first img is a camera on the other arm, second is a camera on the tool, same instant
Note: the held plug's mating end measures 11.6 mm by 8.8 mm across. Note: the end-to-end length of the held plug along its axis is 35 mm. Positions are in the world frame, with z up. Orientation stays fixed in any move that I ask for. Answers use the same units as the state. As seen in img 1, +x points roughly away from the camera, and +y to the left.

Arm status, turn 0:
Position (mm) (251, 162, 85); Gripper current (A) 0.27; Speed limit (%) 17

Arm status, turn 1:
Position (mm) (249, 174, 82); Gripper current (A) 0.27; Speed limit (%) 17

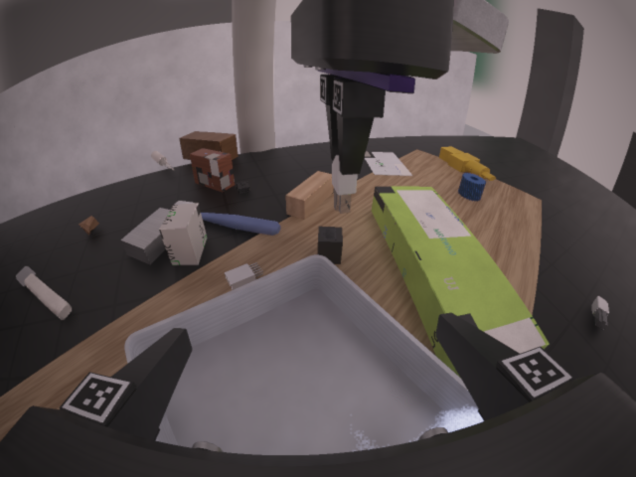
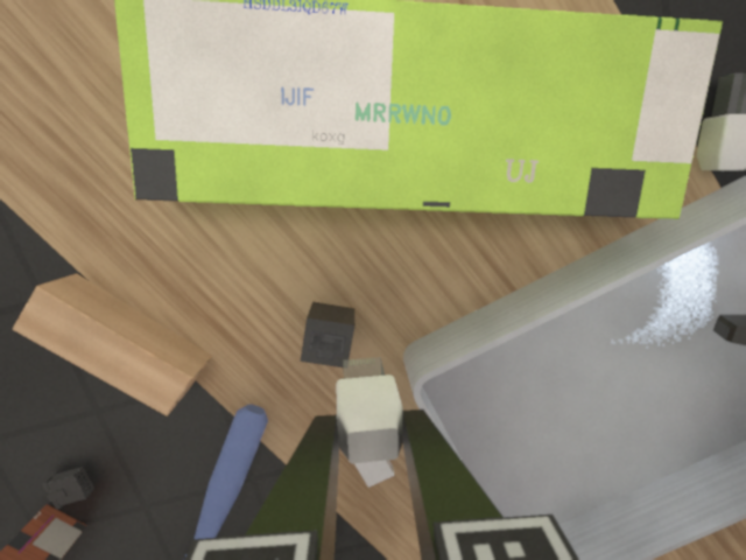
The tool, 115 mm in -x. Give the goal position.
(134, 174, 82)
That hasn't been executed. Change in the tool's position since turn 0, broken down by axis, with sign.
(-2, 12, -3)
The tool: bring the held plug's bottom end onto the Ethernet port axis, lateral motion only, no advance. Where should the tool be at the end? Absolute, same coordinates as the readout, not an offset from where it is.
(261, 181, 82)
